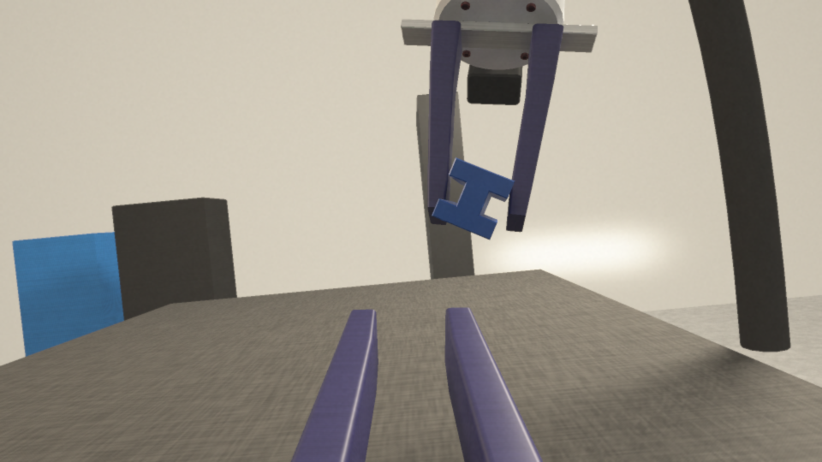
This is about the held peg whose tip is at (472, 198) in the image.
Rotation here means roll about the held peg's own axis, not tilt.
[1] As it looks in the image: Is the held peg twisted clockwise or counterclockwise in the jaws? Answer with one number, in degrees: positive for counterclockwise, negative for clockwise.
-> -17
